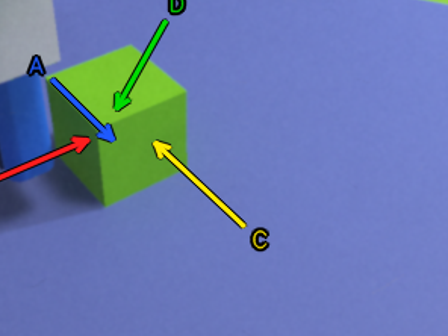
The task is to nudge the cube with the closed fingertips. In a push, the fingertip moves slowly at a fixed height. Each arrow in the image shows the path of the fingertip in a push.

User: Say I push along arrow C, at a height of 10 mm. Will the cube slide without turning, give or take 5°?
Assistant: No.
